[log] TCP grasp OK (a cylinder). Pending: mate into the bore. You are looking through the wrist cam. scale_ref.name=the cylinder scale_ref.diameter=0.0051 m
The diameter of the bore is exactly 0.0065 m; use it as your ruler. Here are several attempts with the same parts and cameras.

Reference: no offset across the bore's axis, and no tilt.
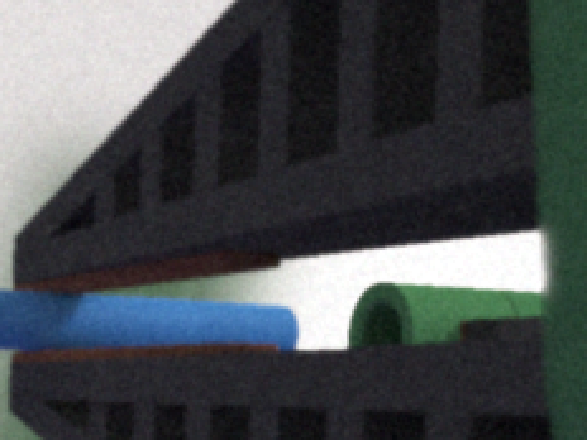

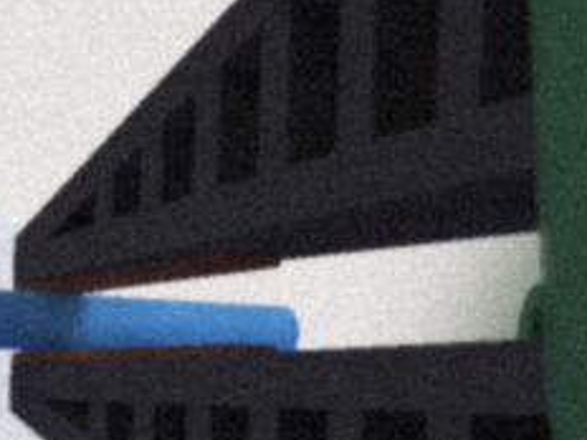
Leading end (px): x=286, y=333
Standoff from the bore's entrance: 21.9 mm

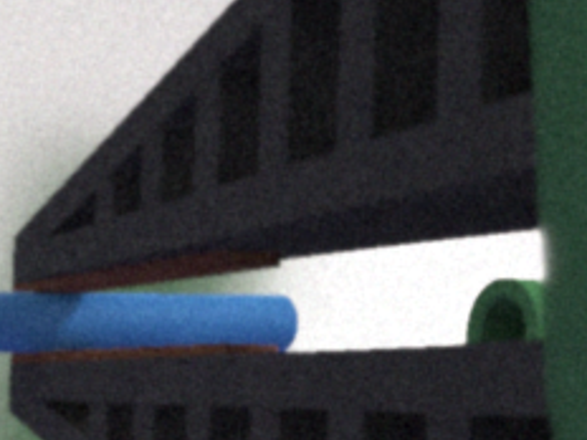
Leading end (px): x=285, y=323
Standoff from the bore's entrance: 23.3 mm

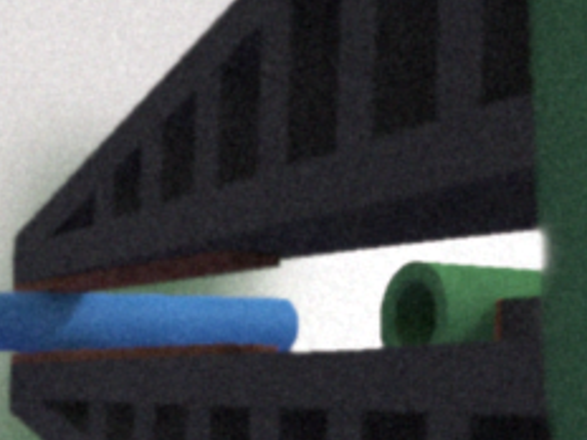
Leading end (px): x=287, y=326
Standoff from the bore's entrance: 11.6 mm

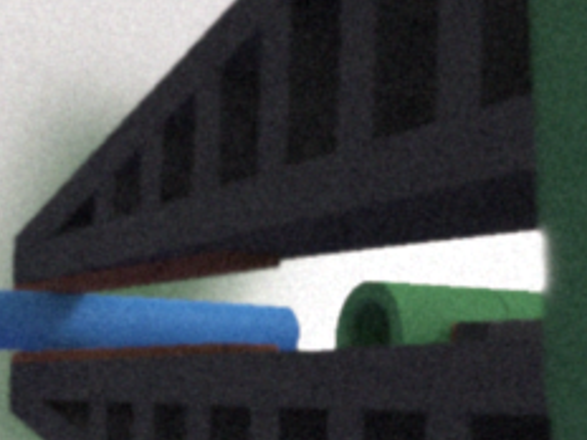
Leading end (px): x=288, y=334
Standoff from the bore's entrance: 6.2 mm

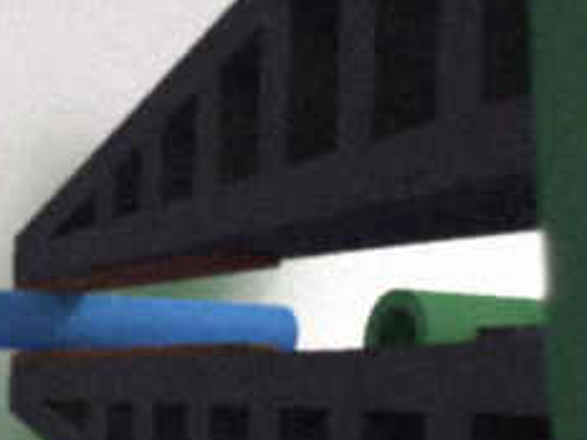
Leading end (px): x=286, y=333
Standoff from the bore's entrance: 11.1 mm

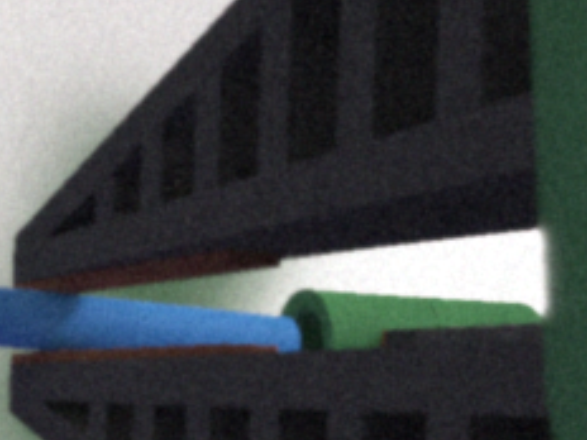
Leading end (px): x=287, y=345
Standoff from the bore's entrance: 3.9 mm

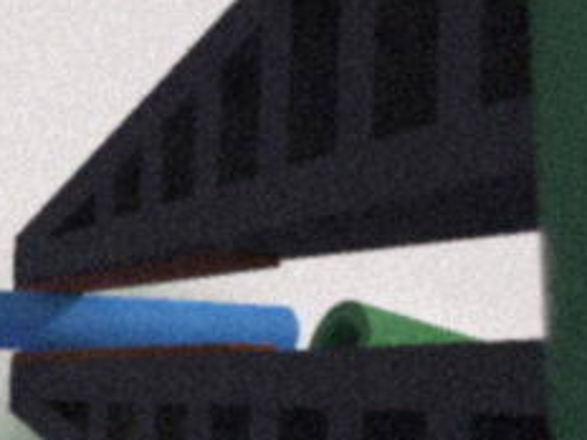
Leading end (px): x=286, y=333
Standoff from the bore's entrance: 7.6 mm
